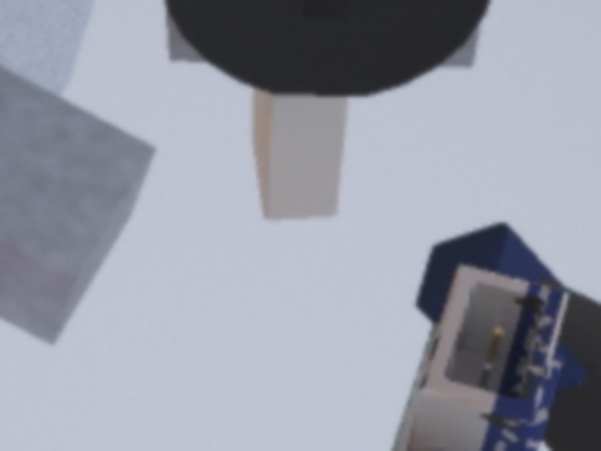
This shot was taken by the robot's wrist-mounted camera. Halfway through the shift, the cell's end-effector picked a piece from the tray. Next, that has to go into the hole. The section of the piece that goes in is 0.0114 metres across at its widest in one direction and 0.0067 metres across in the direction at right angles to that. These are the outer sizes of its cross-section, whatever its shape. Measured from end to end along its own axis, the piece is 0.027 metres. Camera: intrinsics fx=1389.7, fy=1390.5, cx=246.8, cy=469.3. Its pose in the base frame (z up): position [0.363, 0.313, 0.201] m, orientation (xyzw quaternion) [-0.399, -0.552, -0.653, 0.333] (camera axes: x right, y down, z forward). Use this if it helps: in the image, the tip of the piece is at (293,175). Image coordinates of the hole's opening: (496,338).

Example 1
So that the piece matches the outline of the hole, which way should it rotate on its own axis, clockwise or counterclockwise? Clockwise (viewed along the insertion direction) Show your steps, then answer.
Across its tip, its midline runs from (256,177) to (329,173)
Matched to the hole, that would run from (258,166) to (328,184)
So it's rolled about 24° counterclockwise
Final answer: Clockwise

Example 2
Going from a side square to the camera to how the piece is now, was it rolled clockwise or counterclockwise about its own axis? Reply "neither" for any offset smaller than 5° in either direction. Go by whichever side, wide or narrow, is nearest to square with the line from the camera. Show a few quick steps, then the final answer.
Across its tip, its midline runs from (256,177) to (329,173)
Square to the camera, that would run from (256,172) to (330,177)
So it's rolled about 10° counterclockwise
Final answer: Counterclockwise

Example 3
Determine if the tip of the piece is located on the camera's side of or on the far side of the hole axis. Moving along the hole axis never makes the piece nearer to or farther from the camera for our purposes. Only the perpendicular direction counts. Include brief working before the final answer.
Tip at (293,175), hole at (496,338)
Gap along the axis ≈ 6.3 mm
Pushed straight in, it lands at (291,221)
Its miss has a component of 88.8 px away from the camera
Scale that way ≈ 8.52 px/mm
Offset = 88.8 / 8.52 = 10.4 mm
Final answer: Far side

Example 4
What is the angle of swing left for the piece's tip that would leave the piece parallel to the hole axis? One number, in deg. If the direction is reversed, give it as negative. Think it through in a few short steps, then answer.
Tip at (293,175)
10 mm back along its center line: (299,89)
If it were straight, that would be at (297,93)
The difference has a component of 1.2 px right
At about 11.73 px/mm, that's 1.2 / 11.73 = 0.1 mm
Its rear end leans asin(0.1 / 10) = 1° that way, so its tip points left
Final answer: -1

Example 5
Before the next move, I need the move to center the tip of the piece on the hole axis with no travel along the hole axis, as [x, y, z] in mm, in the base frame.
[0.9, -8.7, 21.0]

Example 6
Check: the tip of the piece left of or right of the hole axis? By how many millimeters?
Left, 20.3 mm

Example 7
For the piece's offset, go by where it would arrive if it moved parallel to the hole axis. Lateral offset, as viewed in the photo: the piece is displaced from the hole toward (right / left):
Left

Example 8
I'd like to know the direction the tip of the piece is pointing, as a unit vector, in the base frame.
[0.62, 0.73, 0.29]
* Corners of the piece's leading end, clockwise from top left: (250,133), (321,129), (338,219), (263,223)
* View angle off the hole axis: 37°
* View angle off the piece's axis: 45°
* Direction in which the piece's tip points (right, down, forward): [-0.02, 0.55, 0.84]
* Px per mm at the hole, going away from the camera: 8.9
